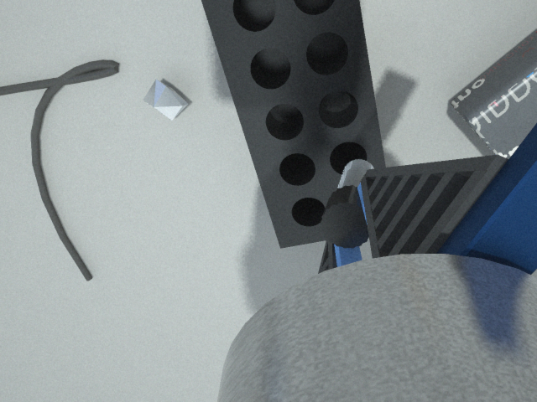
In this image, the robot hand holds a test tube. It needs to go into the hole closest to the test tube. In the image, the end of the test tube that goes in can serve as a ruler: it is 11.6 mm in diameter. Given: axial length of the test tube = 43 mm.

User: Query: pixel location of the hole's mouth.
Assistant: [348, 159]
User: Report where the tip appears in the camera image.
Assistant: [359, 173]
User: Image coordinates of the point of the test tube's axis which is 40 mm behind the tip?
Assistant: [347, 221]
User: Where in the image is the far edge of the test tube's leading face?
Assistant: [361, 186]
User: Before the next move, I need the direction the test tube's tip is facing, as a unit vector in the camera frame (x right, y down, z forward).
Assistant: [0.27, -0.40, 0.88]
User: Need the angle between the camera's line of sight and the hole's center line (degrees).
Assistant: 25°
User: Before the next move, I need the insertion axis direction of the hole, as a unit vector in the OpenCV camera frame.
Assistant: [0.08, -0.50, 0.86]
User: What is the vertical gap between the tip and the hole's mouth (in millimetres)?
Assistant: 9.6 mm
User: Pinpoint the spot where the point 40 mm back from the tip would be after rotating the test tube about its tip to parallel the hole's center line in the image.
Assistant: [374, 235]
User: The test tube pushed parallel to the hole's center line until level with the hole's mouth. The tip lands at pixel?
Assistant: [356, 162]
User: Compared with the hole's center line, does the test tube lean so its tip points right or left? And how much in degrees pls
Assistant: Right, 9°
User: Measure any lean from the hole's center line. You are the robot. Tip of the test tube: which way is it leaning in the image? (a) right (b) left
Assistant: a
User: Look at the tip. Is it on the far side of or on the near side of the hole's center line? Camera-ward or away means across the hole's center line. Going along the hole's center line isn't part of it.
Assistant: Far side
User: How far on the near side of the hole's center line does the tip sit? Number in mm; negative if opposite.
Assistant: -2.2
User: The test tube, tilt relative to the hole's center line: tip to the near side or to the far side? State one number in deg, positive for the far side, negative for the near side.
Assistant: 9
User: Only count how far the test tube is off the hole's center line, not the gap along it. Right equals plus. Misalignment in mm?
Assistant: 2.8 mm
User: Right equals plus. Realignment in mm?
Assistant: -2.8 mm
